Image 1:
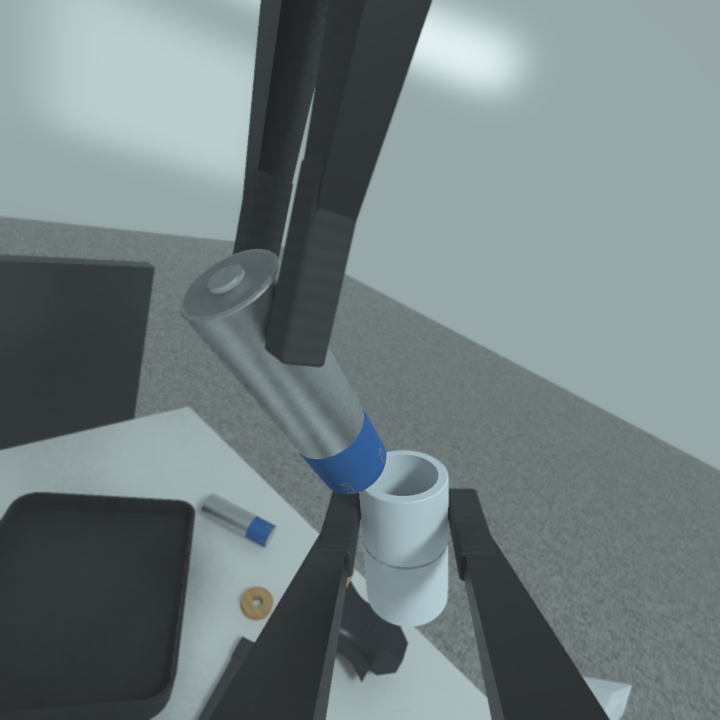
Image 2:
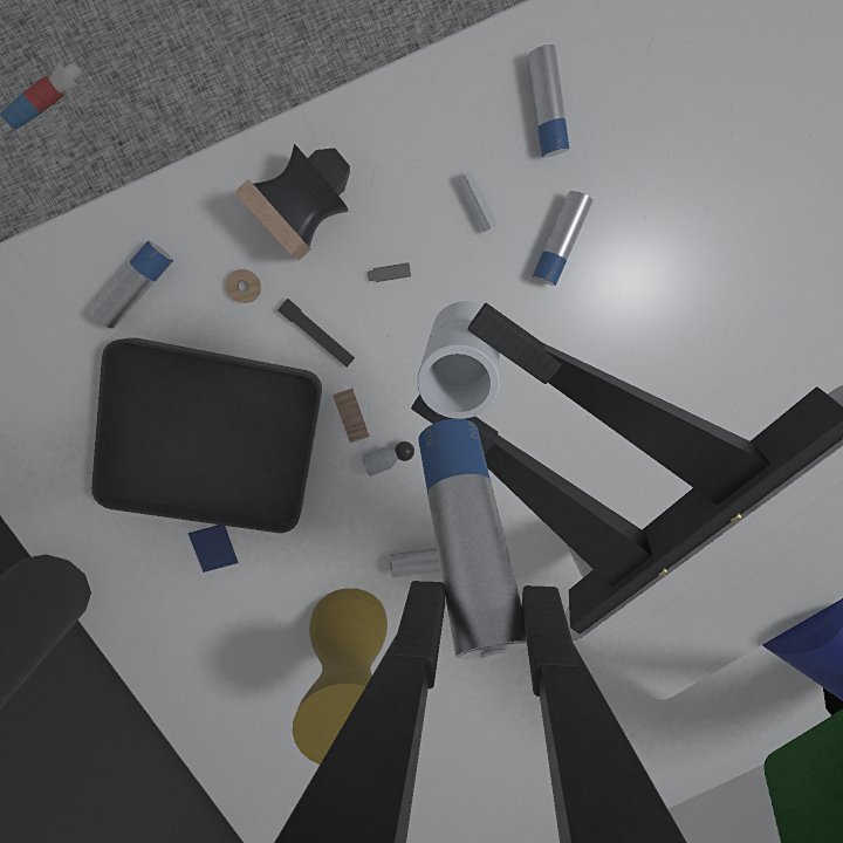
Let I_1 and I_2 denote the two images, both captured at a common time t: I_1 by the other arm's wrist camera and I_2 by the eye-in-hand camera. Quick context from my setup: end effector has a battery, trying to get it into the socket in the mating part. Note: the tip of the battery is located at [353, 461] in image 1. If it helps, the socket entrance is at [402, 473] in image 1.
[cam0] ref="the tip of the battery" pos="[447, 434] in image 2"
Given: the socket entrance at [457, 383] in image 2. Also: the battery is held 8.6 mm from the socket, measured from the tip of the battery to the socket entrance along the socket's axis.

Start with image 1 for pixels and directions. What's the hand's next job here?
Tilt the battery's back end 16° right and 27° farther from the camera, pivoting on its tip. Shift the battery 15.0 mm right and 5.1 mm farther from the camera. Then slide it straight in.

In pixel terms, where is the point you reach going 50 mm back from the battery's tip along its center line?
[276, 351]

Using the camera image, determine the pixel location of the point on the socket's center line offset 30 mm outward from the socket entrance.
[399, 386]

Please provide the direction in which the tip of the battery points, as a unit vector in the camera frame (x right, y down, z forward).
[0.33, 0.65, 0.69]

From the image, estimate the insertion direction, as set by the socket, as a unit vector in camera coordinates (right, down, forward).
[0.06, 0.94, 0.33]

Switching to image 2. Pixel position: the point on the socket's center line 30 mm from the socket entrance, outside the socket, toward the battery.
[451, 429]

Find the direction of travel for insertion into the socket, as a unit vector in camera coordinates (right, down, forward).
[0.13, -0.51, 0.85]

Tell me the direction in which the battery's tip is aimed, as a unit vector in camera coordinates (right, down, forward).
[-0.15, -0.83, 0.54]

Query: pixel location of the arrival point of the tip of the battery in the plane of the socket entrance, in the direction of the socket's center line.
[449, 422]

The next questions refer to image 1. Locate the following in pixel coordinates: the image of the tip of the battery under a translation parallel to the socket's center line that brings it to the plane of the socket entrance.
[355, 485]
